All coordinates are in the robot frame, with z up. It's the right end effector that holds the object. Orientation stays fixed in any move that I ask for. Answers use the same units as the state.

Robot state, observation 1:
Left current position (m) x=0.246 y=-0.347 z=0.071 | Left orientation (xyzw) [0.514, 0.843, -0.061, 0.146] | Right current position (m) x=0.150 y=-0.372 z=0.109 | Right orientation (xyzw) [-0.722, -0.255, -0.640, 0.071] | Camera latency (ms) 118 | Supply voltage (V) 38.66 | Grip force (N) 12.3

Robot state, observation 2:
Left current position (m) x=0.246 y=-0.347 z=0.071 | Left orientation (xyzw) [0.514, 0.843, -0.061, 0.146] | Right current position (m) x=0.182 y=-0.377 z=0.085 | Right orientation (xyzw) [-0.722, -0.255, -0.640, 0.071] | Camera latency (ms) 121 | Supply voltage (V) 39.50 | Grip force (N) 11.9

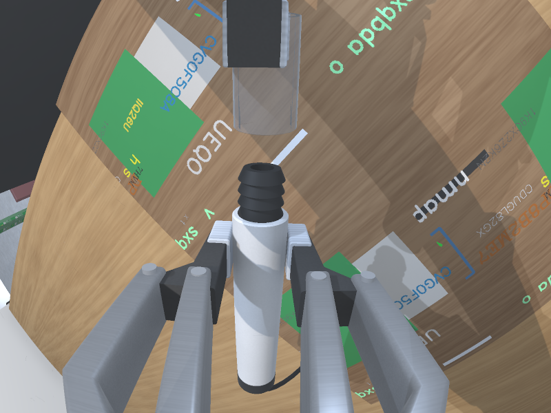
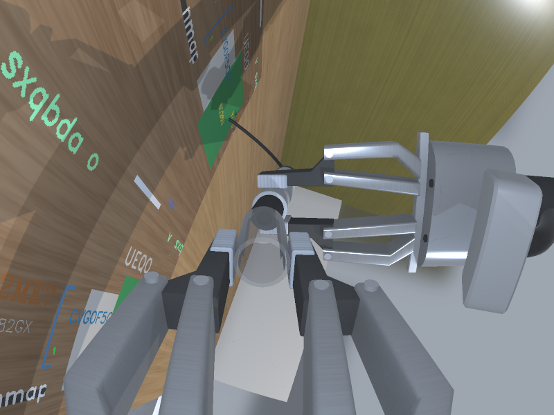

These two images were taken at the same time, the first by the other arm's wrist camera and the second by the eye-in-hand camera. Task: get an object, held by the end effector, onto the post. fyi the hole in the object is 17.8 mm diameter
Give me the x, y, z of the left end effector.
x=0.246 y=-0.347 z=0.071

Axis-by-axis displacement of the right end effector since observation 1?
x=0.032 y=-0.005 z=-0.024

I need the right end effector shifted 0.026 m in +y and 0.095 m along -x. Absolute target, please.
x=0.087 y=-0.351 z=0.085
